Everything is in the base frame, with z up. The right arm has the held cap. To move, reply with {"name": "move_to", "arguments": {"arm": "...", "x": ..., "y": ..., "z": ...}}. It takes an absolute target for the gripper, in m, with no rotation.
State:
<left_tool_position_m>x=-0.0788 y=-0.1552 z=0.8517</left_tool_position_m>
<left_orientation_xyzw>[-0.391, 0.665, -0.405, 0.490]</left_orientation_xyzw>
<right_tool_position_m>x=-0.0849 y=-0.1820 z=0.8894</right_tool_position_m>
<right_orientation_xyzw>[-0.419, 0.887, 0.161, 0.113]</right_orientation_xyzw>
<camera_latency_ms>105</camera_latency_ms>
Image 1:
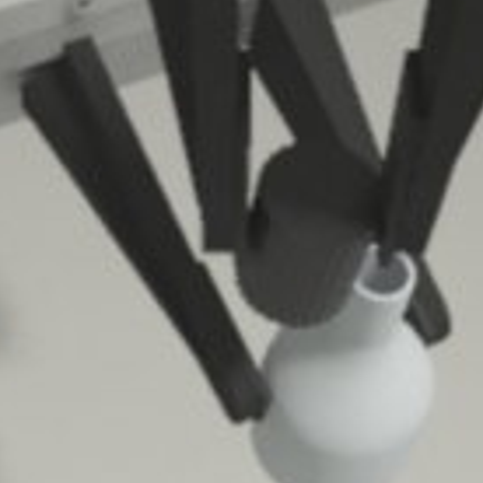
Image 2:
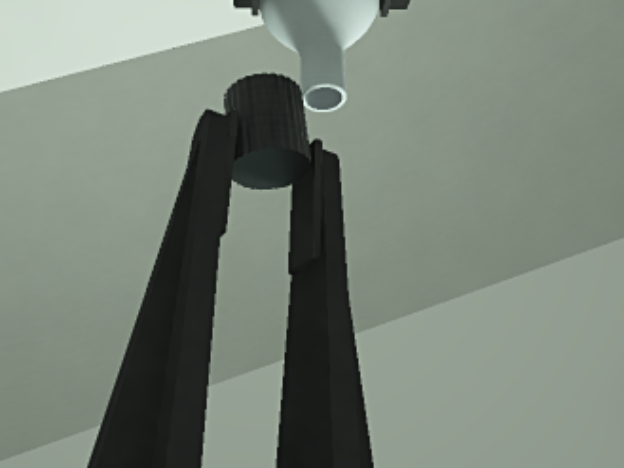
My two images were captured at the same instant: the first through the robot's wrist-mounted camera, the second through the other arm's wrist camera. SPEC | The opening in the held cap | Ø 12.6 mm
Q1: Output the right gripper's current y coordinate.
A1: -0.1820 m

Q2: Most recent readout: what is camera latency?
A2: 105 ms

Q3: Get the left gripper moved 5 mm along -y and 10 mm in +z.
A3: {"name": "move_to", "arguments": {"arm": "left", "x": -0.0788, "y": -0.1602, "z": 0.8617}}
